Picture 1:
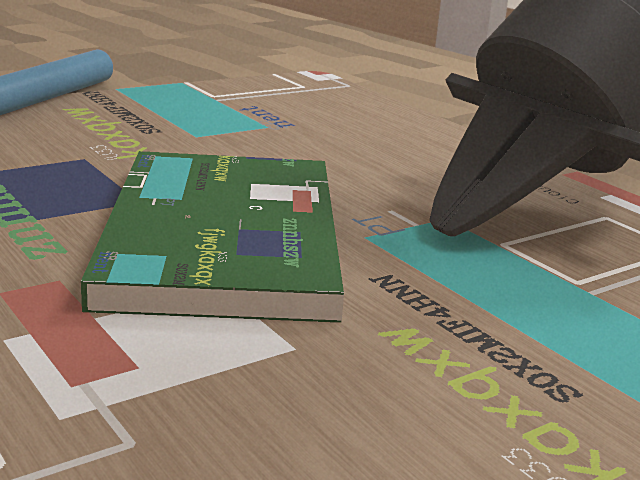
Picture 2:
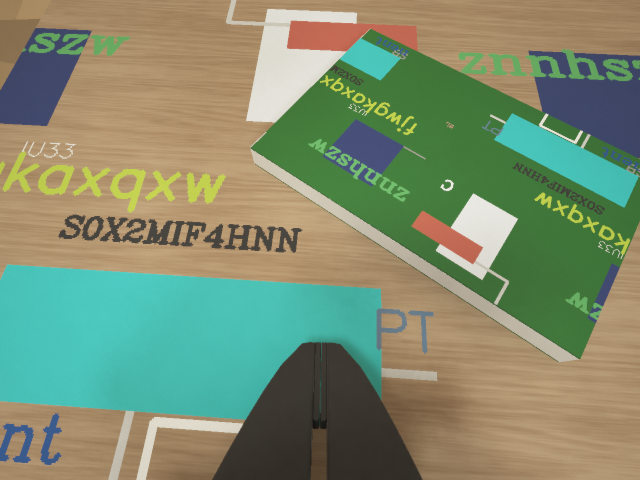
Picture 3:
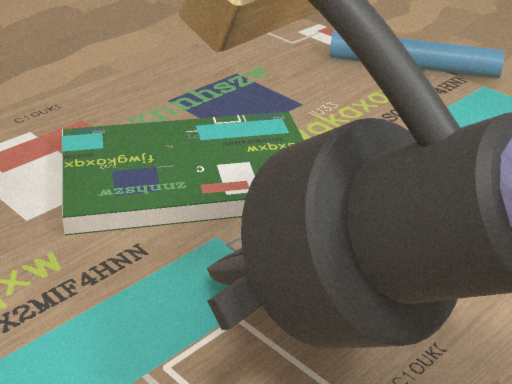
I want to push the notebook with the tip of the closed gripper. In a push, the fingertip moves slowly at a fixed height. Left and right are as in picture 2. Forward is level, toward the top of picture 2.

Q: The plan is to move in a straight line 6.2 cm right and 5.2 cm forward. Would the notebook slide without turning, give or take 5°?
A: No.

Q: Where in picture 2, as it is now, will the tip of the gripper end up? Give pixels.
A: (475, 212)

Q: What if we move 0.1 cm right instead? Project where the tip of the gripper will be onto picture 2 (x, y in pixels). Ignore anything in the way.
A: (324, 346)
